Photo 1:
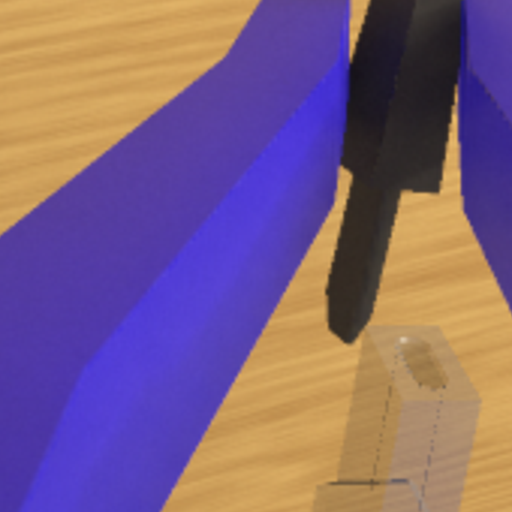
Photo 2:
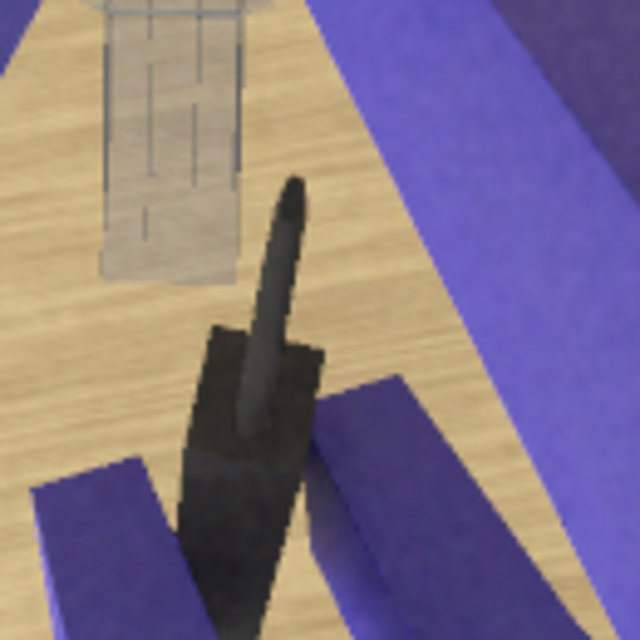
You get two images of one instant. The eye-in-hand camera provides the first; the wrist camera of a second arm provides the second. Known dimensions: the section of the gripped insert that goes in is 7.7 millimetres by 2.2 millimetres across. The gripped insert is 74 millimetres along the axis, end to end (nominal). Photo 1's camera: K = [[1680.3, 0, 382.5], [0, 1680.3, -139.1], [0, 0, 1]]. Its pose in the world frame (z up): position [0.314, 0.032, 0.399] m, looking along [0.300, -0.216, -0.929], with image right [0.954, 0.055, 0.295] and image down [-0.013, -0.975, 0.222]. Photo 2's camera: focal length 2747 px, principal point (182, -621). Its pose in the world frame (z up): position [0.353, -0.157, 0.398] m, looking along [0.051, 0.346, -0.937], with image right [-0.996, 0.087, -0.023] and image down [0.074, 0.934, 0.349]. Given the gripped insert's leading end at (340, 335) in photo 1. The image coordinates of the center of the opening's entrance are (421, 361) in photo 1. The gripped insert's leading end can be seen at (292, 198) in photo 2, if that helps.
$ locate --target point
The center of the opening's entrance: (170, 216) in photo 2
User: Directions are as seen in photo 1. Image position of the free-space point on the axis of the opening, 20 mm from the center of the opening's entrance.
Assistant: (458, 174)
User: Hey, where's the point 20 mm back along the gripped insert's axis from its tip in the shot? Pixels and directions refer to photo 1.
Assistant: (387, 140)
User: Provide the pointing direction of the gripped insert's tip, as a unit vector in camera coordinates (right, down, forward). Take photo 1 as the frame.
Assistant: [-0.23, 0.97, 0.07]
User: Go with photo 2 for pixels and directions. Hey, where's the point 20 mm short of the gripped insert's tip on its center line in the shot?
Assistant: (249, 433)
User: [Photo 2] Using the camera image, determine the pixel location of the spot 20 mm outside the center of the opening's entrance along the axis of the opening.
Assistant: (165, 487)
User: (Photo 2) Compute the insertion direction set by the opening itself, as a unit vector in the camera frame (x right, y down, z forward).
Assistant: [0.02, -0.95, -0.30]
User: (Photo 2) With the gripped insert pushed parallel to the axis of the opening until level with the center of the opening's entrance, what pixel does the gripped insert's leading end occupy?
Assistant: (292, 187)
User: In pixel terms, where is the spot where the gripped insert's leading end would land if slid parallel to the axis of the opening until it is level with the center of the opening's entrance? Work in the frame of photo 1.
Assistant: (339, 343)
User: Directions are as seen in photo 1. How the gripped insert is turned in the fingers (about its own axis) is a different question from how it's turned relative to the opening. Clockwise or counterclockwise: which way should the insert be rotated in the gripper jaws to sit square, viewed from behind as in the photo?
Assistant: Clockwise
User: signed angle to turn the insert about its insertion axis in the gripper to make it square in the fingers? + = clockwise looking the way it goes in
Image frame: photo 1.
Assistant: +28°
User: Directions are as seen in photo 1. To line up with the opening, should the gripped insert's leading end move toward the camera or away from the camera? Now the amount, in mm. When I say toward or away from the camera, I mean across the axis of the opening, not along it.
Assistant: 0 mm
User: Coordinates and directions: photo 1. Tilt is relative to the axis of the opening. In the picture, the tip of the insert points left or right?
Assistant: left
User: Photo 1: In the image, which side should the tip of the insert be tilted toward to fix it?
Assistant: Right
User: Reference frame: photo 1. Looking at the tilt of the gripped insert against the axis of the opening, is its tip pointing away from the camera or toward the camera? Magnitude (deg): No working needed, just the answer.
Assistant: toward, 9°
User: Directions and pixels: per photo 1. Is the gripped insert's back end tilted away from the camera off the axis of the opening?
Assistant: yes
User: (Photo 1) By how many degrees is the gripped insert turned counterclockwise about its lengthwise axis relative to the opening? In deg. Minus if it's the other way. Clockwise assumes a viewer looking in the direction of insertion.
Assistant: 9
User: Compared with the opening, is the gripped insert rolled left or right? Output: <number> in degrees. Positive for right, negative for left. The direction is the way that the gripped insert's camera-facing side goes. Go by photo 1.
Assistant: 9
